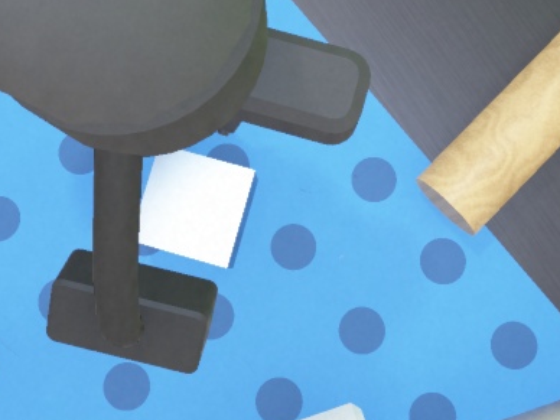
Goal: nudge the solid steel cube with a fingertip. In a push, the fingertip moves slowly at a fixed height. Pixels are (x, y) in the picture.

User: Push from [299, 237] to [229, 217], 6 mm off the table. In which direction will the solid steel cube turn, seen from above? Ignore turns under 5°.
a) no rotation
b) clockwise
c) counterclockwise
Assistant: a
